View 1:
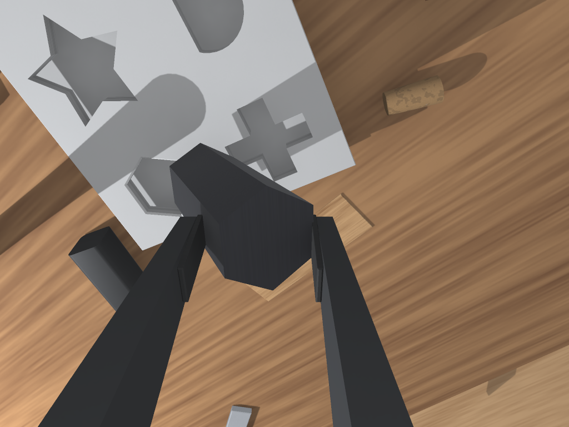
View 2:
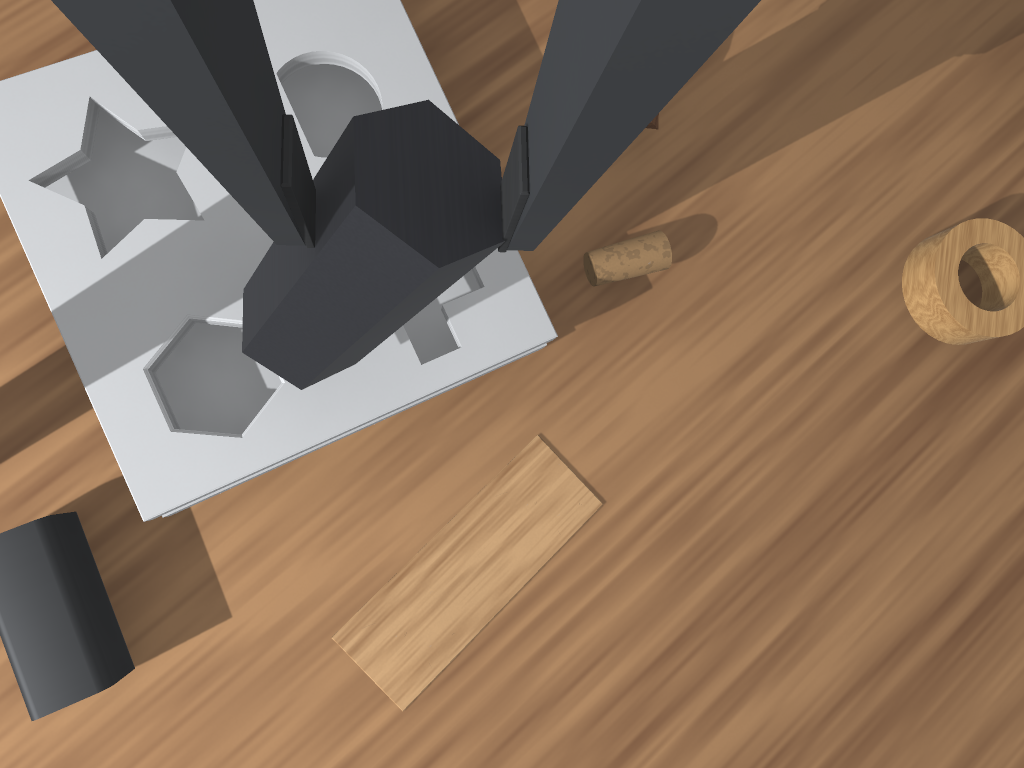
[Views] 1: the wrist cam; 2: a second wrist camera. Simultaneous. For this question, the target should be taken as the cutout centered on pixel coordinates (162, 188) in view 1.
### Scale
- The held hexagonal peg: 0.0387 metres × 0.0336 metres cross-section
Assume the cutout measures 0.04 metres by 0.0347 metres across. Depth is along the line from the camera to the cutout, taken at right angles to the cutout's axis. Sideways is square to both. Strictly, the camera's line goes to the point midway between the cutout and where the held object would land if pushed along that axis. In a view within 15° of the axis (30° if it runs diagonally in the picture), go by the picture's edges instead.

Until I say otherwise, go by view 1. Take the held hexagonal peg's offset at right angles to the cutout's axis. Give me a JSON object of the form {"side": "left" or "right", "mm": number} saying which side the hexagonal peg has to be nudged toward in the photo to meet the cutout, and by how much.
{"side": "left", "mm": 18.6}

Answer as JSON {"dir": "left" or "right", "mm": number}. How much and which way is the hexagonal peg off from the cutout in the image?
{"dir": "right", "mm": 18.6}

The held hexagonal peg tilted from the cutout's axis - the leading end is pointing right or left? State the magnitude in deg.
16 deg left

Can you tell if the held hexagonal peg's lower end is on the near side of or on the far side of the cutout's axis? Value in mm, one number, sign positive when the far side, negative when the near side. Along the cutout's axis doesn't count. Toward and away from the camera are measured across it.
-24.1

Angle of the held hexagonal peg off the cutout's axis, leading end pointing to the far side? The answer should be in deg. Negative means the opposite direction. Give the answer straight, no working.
+21

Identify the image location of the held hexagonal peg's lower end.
[204, 179]

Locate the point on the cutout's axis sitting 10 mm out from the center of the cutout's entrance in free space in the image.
[157, 196]

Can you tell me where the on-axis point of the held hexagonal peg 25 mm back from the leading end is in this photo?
[218, 192]

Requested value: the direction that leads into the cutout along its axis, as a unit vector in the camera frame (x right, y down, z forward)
[-0.01, -0.52, 0.85]

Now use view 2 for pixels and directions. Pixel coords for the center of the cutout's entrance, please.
[214, 375]

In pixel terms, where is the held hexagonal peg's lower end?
[301, 327]

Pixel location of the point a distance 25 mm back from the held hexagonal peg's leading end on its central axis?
[329, 296]

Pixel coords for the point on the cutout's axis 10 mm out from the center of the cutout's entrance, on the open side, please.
[206, 371]

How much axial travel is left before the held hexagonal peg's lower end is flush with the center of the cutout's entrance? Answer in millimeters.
15.0 mm

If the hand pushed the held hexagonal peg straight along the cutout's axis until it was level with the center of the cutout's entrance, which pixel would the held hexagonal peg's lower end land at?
[307, 336]

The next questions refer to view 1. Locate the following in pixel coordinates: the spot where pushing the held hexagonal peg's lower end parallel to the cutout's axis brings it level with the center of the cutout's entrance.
[208, 167]

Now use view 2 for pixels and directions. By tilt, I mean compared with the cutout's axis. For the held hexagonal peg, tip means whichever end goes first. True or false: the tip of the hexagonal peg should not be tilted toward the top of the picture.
False

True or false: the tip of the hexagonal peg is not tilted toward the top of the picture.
True
